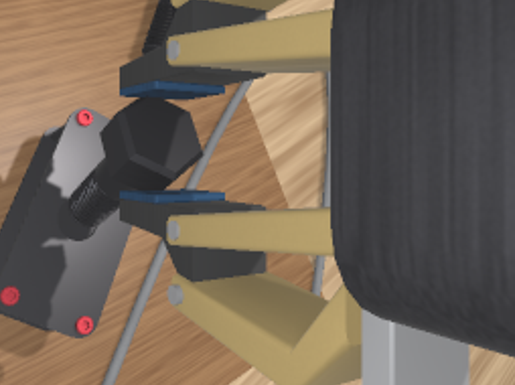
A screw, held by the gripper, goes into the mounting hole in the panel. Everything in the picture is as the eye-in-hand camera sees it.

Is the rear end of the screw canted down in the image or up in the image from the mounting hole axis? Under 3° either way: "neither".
up
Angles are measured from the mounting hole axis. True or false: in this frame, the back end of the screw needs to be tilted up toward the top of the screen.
False
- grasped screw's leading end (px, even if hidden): (87, 208)
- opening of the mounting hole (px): (78, 219)
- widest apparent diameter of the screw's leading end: 39 px
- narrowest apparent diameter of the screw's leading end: 34 px
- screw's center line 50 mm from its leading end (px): (147, 148)
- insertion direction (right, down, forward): [-0.49, 0.19, 0.85]
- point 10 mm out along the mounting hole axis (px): (88, 216)
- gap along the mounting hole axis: 13 mm
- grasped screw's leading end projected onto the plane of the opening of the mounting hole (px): (74, 211)
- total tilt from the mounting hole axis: 14°
